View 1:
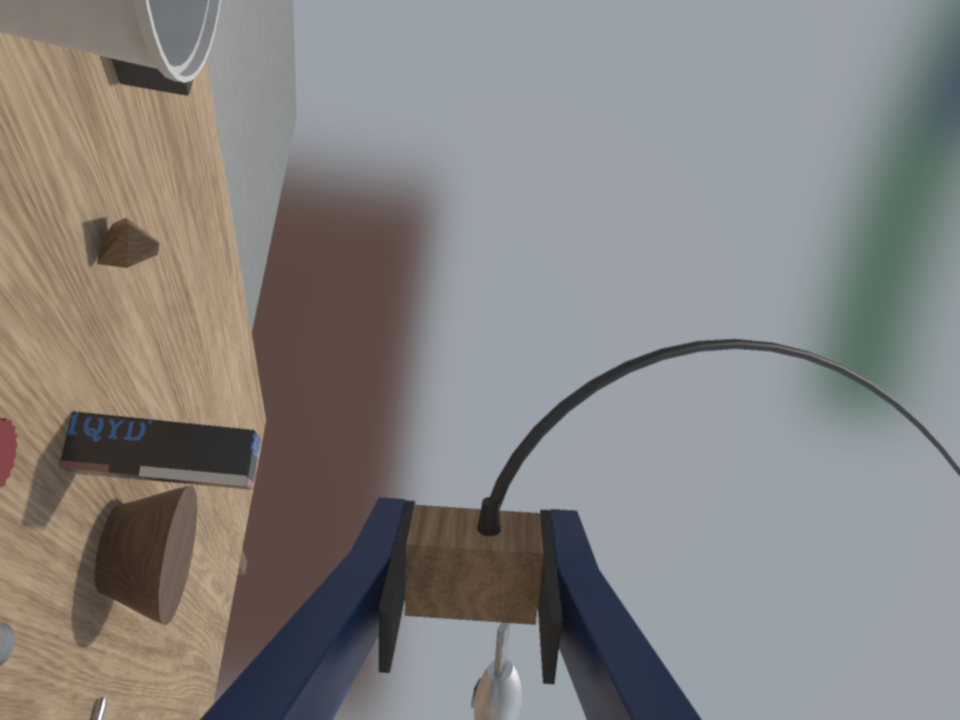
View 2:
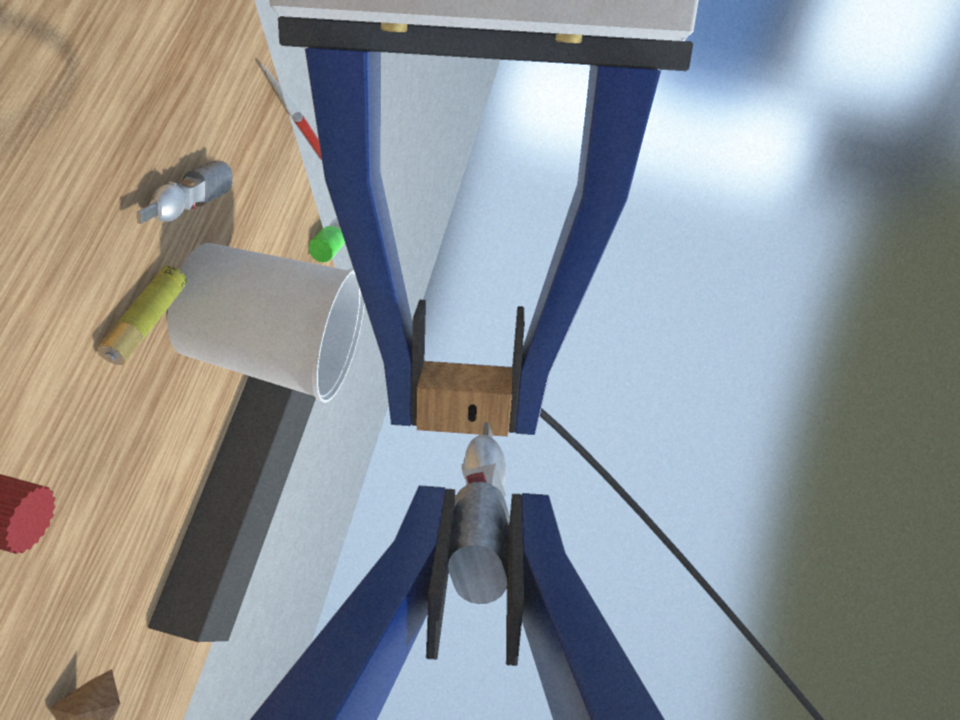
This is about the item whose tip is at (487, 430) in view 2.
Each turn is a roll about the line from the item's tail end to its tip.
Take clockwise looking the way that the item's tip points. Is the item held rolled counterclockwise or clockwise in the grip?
counterclockwise

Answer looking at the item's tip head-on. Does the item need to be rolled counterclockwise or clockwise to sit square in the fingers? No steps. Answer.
counterclockwise

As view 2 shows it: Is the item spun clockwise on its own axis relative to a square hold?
no

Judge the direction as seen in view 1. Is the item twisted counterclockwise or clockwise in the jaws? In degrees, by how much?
19 degrees clockwise
